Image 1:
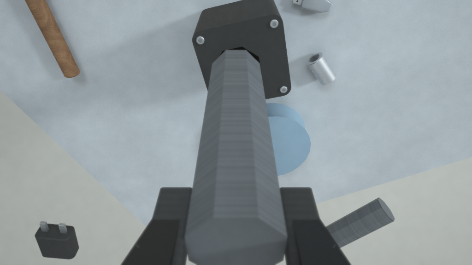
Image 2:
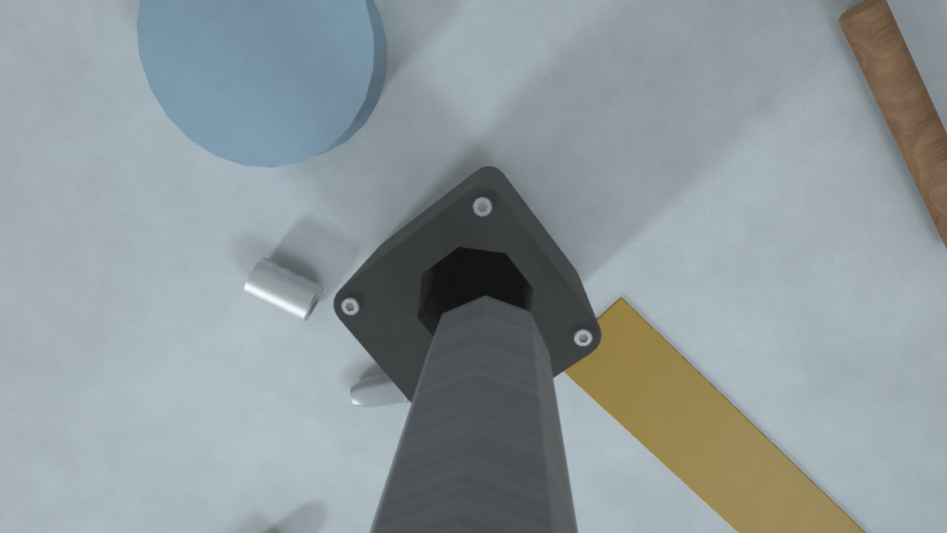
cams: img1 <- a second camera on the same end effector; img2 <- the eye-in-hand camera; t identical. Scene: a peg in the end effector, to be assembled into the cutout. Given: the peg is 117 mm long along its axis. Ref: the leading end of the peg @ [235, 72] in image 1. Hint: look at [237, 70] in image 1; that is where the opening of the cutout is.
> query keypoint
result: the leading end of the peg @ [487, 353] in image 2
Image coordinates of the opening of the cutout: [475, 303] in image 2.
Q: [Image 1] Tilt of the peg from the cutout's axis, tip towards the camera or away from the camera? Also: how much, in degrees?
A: 0°

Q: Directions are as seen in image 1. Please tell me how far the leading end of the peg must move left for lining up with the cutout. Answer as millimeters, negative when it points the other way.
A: -1.1

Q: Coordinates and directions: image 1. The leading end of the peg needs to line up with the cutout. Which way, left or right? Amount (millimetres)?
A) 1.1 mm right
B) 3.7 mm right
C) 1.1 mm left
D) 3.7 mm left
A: A

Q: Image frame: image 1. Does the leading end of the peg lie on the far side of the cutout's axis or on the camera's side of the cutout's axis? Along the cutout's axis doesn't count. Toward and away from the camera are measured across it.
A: camera's side

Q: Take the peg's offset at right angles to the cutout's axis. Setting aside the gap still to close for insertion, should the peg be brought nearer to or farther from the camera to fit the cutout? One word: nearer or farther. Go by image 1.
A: farther
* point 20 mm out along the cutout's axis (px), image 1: [237, 84]
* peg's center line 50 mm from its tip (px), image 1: [235, 118]
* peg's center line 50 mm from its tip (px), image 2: [477, 474]
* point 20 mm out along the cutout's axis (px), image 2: [470, 330]
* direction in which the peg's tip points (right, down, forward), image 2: [0.06, -0.26, 0.96]
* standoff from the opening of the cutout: 19.2 mm
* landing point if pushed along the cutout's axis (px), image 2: [490, 325]
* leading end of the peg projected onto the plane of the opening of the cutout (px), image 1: [235, 59]
